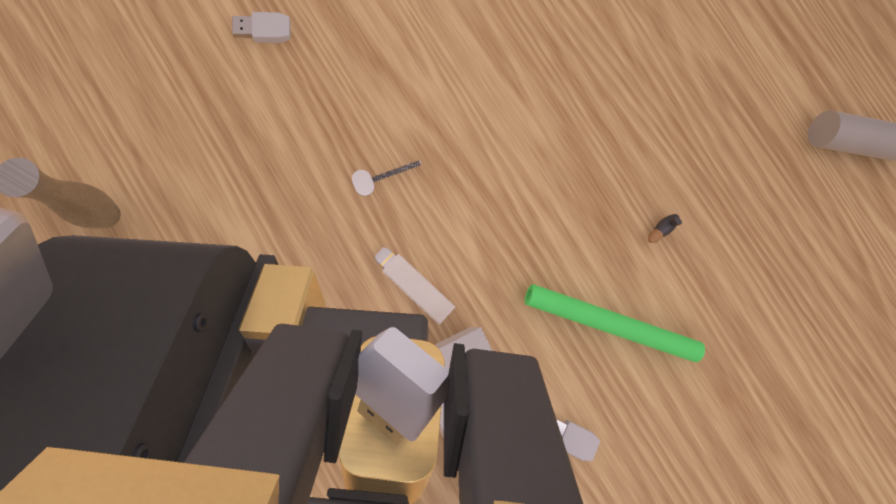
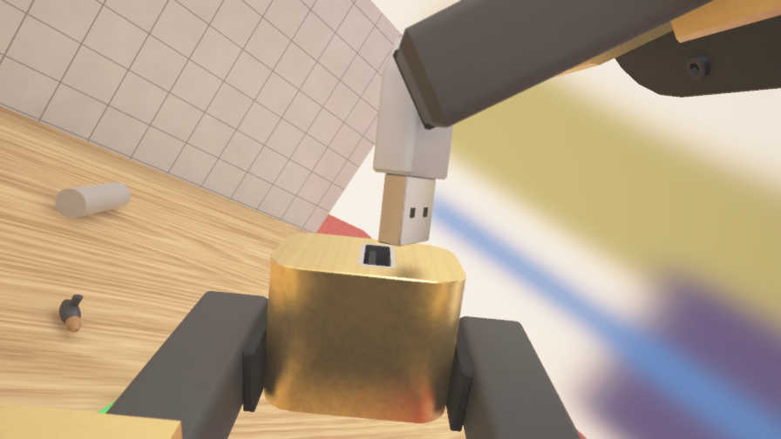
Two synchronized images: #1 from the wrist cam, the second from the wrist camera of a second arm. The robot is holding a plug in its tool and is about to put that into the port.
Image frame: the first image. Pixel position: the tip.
[382, 421]
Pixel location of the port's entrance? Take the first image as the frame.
[394, 408]
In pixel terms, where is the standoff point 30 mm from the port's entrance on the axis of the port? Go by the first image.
[401, 352]
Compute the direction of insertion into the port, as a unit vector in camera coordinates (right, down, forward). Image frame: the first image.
[-0.11, 0.61, 0.79]
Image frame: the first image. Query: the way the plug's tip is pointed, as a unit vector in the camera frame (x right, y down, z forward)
[-0.23, 0.58, 0.78]
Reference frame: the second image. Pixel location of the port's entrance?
[377, 254]
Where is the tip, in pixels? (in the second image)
[404, 241]
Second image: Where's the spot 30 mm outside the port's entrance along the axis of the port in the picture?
[395, 90]
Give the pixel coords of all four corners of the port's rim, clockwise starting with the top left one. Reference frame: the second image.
[365, 244], [390, 246], [391, 267], [362, 264]
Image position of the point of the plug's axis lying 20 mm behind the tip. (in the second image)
[416, 131]
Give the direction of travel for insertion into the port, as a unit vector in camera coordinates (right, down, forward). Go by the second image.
[-0.10, 0.97, 0.22]
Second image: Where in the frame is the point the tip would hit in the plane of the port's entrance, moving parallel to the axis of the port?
[402, 261]
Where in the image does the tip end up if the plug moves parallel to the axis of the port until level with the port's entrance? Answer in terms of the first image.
[382, 426]
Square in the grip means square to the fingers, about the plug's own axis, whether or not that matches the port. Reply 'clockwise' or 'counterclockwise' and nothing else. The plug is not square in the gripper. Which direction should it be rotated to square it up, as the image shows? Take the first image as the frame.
counterclockwise
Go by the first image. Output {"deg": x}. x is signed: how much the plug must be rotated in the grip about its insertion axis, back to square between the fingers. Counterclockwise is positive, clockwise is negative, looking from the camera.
{"deg": 31.4}
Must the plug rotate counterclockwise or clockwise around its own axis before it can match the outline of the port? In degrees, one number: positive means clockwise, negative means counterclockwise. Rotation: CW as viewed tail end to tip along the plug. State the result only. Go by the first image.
-31.4
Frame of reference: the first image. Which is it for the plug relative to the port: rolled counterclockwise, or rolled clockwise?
Clockwise
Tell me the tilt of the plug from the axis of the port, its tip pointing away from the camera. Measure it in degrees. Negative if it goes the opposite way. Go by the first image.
0.4
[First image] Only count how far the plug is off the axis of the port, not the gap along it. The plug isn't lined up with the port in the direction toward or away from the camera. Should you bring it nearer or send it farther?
Farther
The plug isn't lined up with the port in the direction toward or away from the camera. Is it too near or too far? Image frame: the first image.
Too near
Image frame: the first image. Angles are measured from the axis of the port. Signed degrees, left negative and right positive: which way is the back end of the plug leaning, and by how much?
+6.9°
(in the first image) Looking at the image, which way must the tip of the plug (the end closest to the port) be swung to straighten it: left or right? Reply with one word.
right
